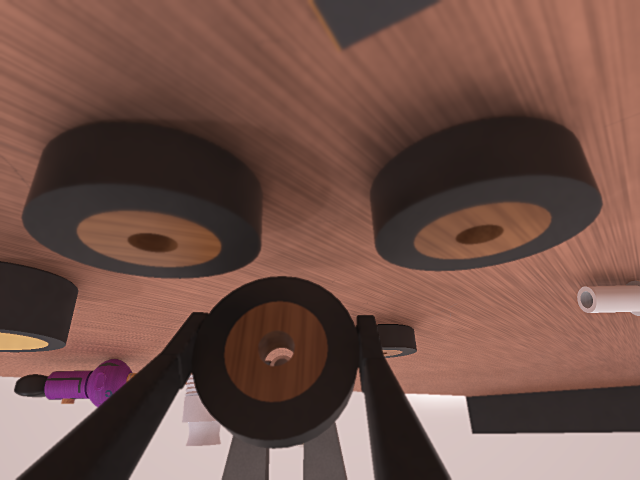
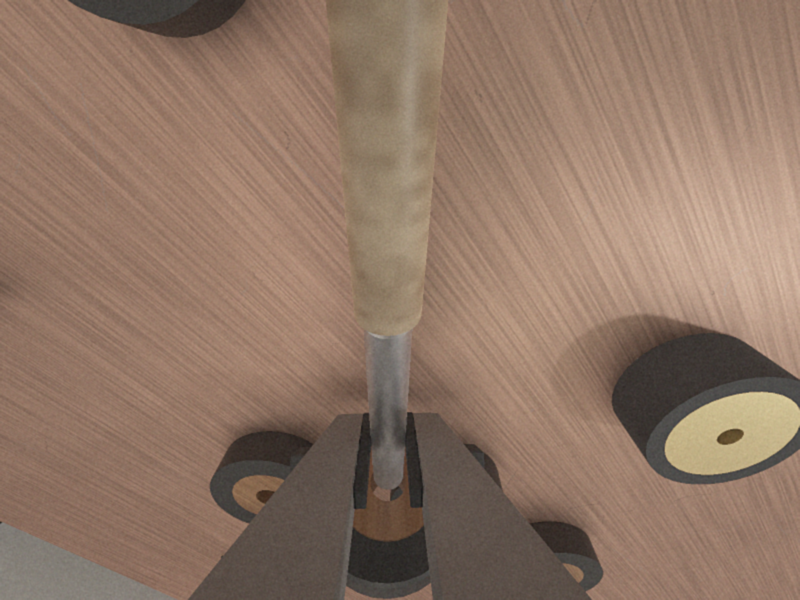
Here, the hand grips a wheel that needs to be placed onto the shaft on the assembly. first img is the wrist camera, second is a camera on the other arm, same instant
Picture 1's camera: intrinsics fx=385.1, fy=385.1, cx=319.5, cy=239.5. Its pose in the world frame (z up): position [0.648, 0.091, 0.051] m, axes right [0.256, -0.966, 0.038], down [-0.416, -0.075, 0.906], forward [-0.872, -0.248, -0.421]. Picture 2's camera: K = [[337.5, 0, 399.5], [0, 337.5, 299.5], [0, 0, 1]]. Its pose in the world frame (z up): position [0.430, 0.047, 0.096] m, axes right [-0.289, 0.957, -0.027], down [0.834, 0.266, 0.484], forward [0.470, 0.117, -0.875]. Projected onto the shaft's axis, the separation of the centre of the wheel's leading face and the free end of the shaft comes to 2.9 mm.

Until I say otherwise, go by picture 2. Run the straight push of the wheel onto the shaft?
Yes. It's lined up and straight, so slide it straight on.
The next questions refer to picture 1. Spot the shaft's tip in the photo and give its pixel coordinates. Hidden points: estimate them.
[281, 366]
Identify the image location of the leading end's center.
[280, 364]
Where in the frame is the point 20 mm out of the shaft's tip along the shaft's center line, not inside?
[275, 343]
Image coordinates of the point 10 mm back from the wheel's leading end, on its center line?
[277, 352]
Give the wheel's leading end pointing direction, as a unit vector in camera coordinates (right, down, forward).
[0.01, 0.59, 0.81]
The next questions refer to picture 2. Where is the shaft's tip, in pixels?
[388, 476]
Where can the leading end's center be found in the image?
[388, 481]
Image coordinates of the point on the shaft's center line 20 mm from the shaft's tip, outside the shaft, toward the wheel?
[388, 502]
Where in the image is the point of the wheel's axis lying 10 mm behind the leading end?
[388, 494]
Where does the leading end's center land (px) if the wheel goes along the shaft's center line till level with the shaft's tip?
[388, 477]
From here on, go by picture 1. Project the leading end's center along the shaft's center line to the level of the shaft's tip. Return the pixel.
[281, 367]
